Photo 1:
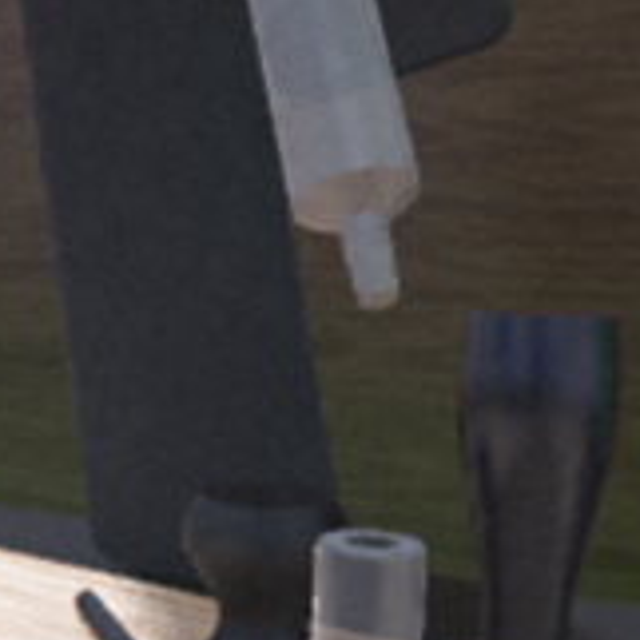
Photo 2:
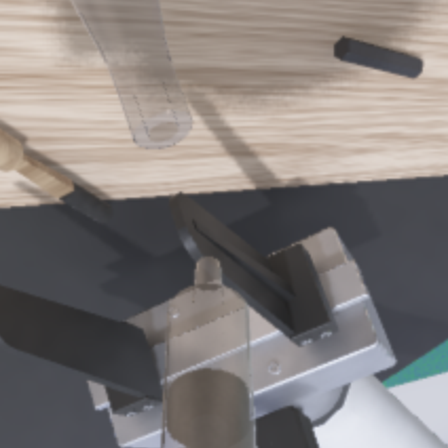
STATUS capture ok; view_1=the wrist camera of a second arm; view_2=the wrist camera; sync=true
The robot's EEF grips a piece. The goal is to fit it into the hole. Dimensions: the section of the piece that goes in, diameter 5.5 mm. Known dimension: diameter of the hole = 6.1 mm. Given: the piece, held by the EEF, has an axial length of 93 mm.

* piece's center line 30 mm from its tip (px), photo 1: (327, 73)
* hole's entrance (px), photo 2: (163, 132)
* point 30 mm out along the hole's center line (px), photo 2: (212, 271)
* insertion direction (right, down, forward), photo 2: [-0.31, -0.92, 0.25]
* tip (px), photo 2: (208, 265)
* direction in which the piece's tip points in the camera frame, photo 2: [-0.02, -0.74, 0.67]
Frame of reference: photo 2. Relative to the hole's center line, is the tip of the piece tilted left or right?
right
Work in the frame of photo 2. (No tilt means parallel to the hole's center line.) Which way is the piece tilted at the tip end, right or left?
Right
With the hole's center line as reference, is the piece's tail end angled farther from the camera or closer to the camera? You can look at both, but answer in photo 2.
closer
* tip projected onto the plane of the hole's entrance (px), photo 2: (163, 138)
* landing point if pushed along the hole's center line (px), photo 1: (368, 546)
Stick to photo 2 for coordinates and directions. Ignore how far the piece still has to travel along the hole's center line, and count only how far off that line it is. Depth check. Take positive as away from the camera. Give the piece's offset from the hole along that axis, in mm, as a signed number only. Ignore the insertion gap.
+2
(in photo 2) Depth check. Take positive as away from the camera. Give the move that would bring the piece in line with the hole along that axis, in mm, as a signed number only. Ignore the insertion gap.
-2
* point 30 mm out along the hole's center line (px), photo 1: (382, 277)
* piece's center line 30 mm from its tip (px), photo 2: (208, 390)
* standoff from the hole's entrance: 28 mm
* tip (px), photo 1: (379, 299)
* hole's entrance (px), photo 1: (371, 541)
